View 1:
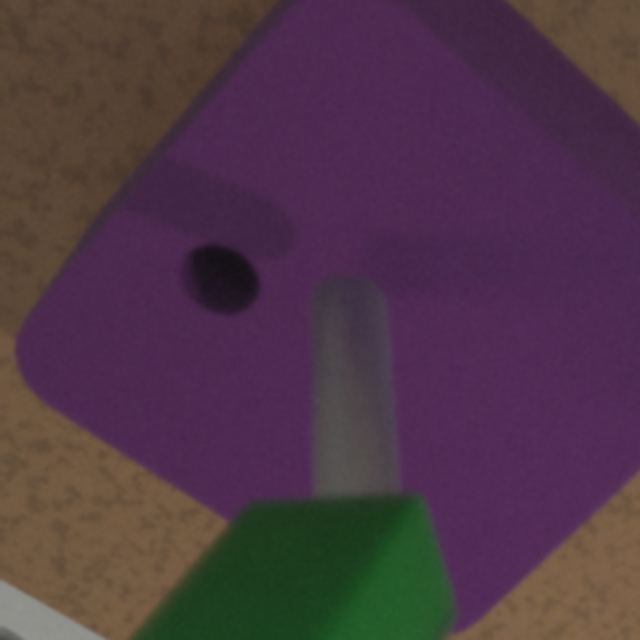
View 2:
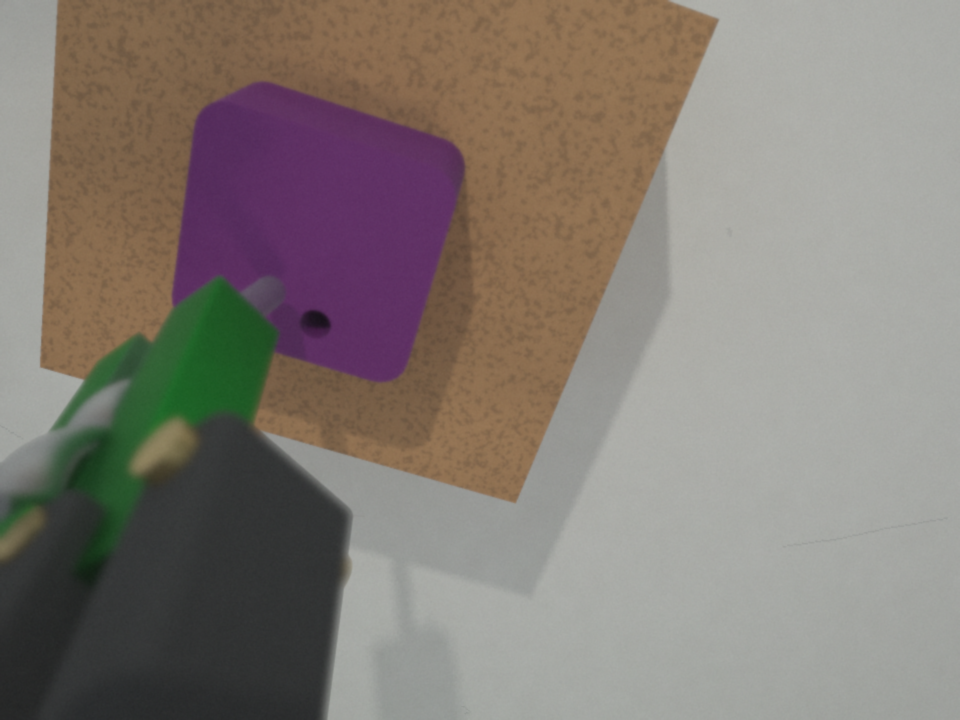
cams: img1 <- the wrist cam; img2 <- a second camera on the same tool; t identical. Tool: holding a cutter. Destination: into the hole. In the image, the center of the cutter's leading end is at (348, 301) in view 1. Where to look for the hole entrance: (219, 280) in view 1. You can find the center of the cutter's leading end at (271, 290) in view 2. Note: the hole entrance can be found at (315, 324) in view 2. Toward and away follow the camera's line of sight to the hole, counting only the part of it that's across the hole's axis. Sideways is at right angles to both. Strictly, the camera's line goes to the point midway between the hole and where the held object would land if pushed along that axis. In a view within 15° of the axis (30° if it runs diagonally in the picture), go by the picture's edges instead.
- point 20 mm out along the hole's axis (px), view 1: (158, 404)
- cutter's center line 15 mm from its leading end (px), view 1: (353, 414)
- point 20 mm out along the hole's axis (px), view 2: (284, 378)
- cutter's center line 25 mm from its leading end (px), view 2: (220, 330)
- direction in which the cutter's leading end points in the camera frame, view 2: [0.03, -0.30, 0.95]
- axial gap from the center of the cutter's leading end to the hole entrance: 0.5 cm
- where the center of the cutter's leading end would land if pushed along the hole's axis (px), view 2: (280, 278)
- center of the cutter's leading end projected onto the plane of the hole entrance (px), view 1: (358, 271)
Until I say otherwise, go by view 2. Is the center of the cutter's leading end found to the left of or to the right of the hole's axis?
left
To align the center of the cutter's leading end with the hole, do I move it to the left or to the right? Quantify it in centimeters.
0.5 cm right
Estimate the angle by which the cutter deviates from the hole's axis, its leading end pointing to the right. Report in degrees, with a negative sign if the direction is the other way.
-2
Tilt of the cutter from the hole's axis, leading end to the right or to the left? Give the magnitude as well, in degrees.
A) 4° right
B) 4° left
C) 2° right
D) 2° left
D
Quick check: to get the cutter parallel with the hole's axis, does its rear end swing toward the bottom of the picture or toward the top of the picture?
down
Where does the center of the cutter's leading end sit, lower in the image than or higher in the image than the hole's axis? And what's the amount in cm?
0.9 cm higher
